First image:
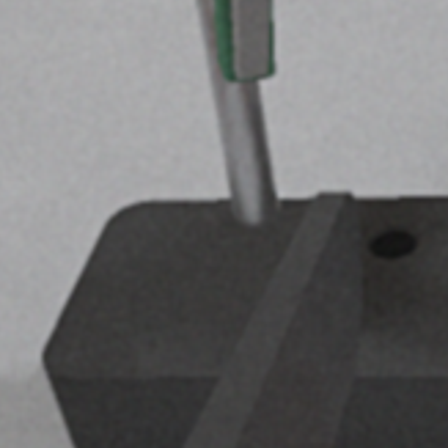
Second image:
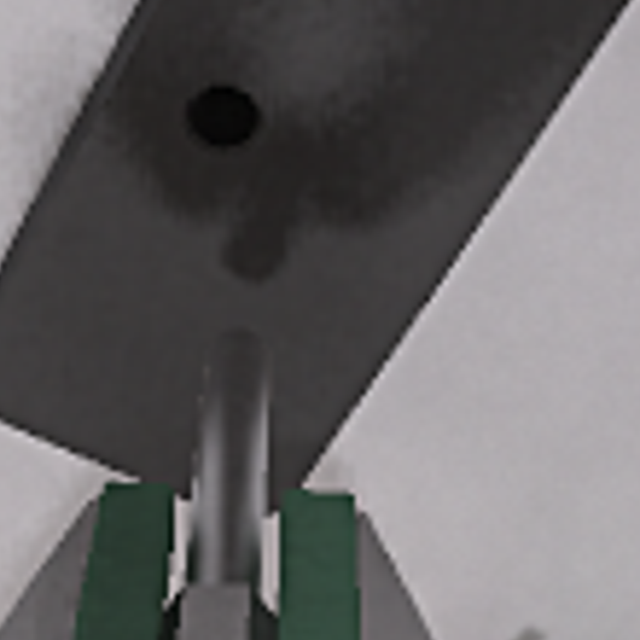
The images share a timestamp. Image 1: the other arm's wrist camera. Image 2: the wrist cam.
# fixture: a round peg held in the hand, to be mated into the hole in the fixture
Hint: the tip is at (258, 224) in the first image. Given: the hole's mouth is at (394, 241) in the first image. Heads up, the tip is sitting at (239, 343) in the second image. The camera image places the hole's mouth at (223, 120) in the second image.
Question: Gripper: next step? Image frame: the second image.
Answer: Swing the round peg's back end 3° further from the camera, pivoting on its tip. Move the round peg 4.3 mm to the left and 21.2 mm nearer to the camera. Then slide it straight in.
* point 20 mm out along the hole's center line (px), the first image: (376, 145)
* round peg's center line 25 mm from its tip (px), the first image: (236, 91)
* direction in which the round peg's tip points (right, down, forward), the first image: [0.01, 0.81, 0.59]
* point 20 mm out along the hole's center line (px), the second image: (212, 210)
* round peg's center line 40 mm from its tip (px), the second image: (223, 564)
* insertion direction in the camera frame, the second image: [0.02, -0.50, 0.87]
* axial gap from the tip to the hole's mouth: 13.5 mm
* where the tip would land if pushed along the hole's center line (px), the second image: (244, 278)
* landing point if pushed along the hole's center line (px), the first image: (274, 288)

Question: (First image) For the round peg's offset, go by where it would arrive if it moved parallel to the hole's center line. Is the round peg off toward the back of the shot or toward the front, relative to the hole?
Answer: Toward the front

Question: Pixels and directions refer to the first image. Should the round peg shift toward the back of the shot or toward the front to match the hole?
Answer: Toward the back
